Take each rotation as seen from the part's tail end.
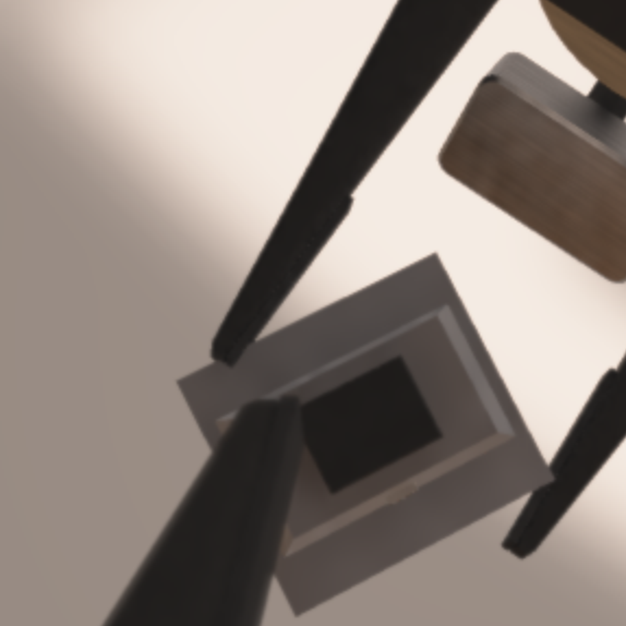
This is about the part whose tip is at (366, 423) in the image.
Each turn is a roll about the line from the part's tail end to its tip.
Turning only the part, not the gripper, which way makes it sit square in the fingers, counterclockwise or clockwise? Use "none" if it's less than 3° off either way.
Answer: clockwise
